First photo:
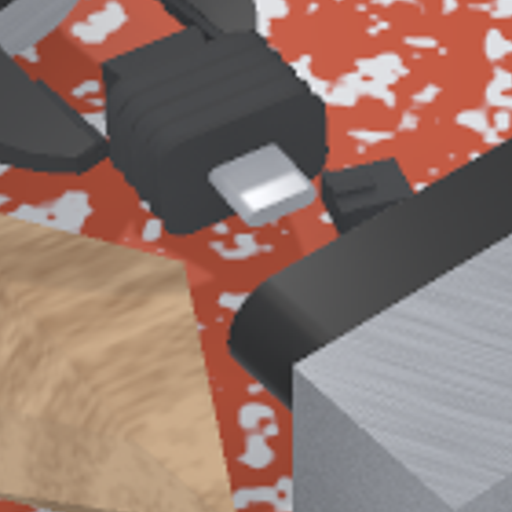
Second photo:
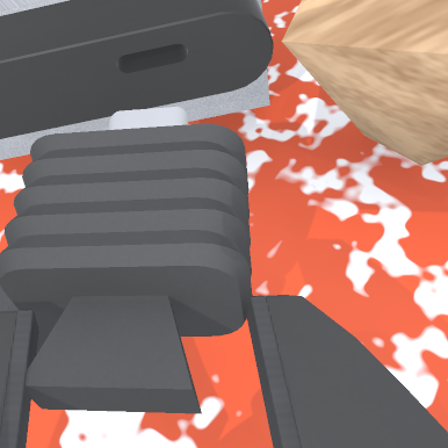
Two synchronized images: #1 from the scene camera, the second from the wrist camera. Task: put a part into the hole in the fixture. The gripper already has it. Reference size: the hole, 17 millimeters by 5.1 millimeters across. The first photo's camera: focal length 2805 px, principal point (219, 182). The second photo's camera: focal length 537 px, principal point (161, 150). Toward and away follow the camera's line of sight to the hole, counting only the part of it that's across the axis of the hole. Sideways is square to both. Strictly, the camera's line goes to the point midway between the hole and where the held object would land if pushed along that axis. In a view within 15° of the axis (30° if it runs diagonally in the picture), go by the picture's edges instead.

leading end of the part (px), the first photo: (283, 207)
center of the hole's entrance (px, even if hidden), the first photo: (338, 263)
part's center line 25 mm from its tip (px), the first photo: (222, 139)
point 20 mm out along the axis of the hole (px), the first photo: (274, 209)
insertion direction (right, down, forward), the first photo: [0.62, 0.53, -0.58]
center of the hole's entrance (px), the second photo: (152, 58)
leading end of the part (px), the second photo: (149, 116)
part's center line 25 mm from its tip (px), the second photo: (136, 215)
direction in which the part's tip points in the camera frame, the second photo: [0.08, -0.74, 0.67]
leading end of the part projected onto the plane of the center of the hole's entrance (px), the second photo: (144, 62)
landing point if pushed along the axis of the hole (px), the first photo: (346, 261)

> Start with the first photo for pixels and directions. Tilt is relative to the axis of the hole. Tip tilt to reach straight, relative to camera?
7.5° away from the camera.

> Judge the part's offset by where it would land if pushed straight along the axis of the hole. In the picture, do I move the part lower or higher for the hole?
Move it lower in the picture.

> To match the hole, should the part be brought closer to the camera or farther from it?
Closer

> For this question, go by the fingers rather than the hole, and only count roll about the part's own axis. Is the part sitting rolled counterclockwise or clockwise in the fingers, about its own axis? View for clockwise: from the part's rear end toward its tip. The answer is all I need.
counterclockwise

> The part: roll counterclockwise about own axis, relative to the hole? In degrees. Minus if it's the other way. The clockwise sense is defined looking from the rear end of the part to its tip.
-1.7

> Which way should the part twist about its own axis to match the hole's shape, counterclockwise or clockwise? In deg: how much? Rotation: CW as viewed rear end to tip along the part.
counterclockwise, 1.7°

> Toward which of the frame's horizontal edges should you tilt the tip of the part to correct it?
Toward the top edge

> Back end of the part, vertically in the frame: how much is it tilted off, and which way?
6.2°, up
